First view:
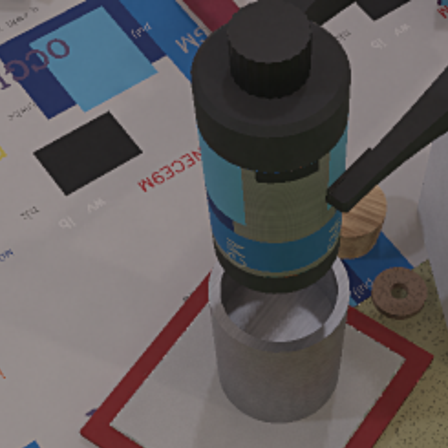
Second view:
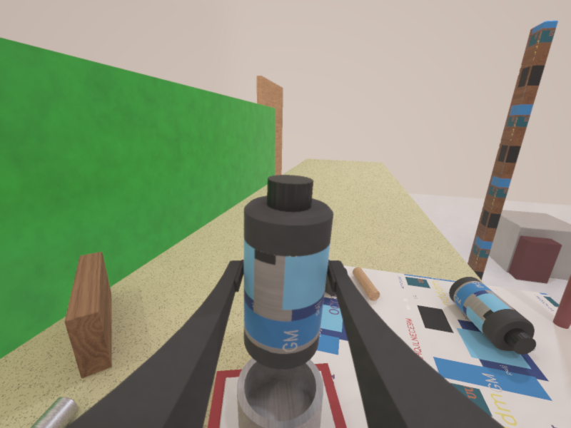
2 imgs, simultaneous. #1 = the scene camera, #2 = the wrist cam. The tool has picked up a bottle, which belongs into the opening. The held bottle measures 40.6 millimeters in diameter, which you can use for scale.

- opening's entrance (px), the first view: [279, 288]
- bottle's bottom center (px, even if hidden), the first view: [277, 242]
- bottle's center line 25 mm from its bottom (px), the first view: [275, 195]
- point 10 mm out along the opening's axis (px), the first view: [279, 274]
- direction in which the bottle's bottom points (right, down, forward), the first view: [-0.01, 0.39, 0.92]
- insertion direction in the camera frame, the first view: [-0.03, 0.37, 0.93]
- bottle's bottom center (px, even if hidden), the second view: [281, 339]
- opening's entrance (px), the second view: [280, 382]
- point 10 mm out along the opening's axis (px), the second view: [280, 369]
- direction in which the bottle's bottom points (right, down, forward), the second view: [-0.05, 0.95, 0.31]
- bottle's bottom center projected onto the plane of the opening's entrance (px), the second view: [280, 380]
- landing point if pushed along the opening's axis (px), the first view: [277, 291]
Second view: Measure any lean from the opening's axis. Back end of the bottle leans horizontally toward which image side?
Right
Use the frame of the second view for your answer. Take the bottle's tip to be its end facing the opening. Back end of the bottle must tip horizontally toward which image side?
Left
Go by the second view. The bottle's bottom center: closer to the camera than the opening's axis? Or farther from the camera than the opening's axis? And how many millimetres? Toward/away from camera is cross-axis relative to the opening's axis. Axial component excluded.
1.1 mm farther
